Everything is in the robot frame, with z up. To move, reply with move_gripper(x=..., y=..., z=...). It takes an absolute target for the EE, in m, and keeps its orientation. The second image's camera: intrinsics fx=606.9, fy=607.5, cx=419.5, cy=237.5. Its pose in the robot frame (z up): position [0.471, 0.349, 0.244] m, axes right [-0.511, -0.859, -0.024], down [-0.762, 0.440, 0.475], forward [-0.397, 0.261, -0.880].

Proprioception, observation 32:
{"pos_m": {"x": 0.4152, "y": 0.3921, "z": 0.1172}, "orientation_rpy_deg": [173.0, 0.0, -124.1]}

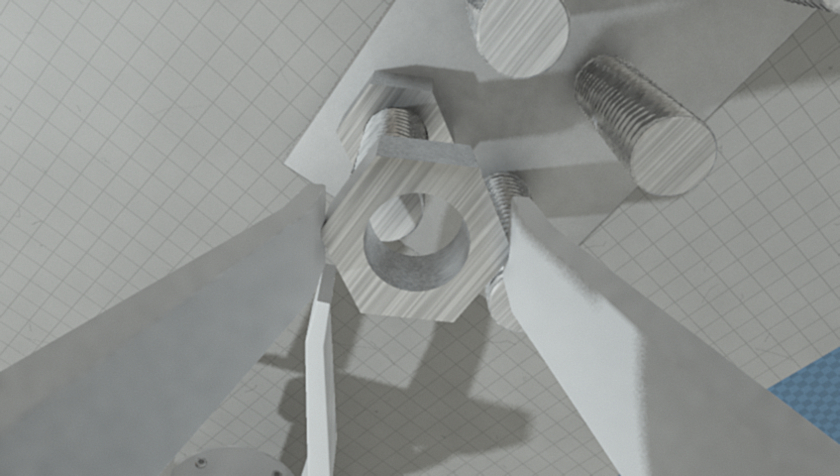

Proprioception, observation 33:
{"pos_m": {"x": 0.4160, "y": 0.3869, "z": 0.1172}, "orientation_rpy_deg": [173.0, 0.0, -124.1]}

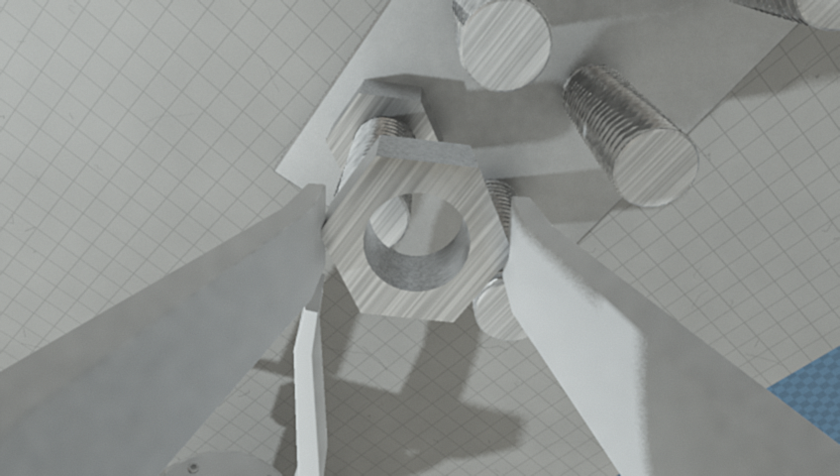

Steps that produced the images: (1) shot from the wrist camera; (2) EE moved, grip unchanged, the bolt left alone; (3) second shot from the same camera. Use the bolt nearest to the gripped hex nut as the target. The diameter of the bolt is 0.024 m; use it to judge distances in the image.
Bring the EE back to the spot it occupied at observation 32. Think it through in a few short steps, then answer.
Now at {"x": 0.4160, "y": 0.3869, "z": 0.1172}
Move by {"x": -0.0008, "y": 0.0052, "z": 0.0000}
x: 0.4160 - 0.0008 = 0.4152
y: 0.3869 + 0.0052 = 0.3921
z: 0.1172 + 0.0000 = 0.1172
Answer: move_gripper(x=0.4152, y=0.3921, z=0.1172)

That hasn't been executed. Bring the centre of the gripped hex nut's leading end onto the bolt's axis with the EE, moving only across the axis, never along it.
move_gripper(x=0.4151, y=0.4037, z=0.1172)

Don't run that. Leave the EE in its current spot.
move_gripper(x=0.4160, y=0.3869, z=0.1172)
